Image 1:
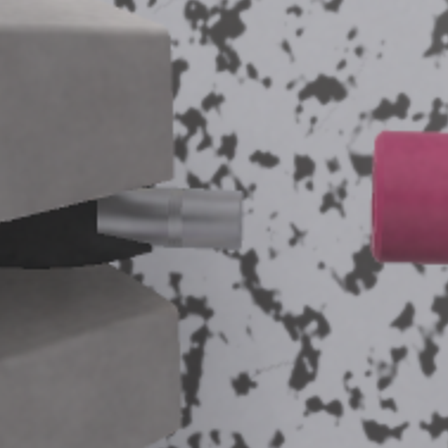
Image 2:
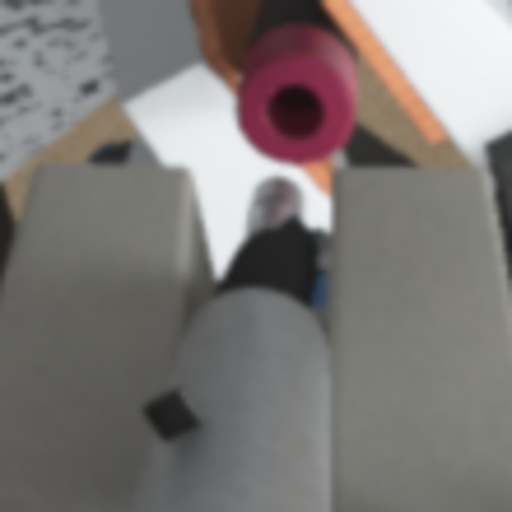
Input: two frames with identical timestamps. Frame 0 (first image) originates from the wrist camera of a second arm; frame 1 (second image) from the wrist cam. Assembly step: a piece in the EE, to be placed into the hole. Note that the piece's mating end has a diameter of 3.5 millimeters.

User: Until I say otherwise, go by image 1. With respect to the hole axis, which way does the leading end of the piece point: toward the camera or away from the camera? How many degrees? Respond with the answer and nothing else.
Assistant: 0 degrees
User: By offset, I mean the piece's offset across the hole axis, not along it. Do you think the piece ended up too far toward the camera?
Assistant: Yes
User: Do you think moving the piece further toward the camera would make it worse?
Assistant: Yes
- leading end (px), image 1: [241, 220]
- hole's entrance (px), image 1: [374, 196]
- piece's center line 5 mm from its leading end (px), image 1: [156, 217]
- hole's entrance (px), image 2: [294, 112]
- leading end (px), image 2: [278, 200]
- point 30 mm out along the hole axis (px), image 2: [260, 318]
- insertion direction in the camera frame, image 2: [-0.01, -0.46, 0.89]
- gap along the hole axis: 7.9 mm
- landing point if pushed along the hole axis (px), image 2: [285, 153]
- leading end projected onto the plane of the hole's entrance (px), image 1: [375, 224]
